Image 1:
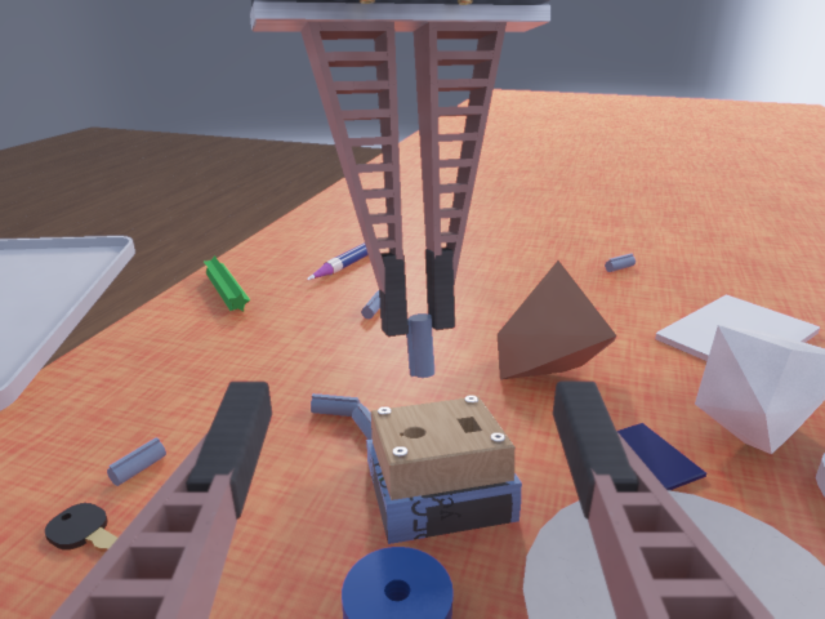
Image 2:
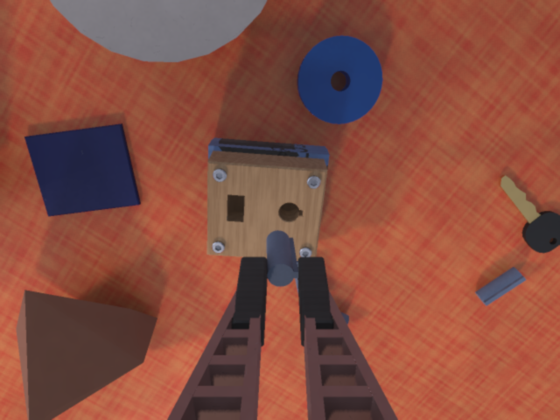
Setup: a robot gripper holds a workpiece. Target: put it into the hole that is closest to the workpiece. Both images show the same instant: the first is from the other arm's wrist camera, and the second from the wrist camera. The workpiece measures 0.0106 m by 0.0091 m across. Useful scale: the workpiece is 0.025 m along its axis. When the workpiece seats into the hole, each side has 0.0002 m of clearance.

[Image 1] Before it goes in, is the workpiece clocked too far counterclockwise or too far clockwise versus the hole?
counterclockwise
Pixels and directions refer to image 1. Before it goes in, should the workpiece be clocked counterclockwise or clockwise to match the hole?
clockwise
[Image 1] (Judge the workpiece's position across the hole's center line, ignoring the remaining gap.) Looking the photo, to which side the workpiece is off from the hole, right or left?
Right
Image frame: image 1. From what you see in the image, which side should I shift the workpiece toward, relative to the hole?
The left
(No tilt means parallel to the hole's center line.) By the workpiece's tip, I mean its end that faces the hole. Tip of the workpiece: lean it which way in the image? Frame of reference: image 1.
Left
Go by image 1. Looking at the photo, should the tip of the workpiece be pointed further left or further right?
It should be pointed further left.
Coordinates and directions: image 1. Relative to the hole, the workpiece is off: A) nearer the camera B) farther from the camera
B
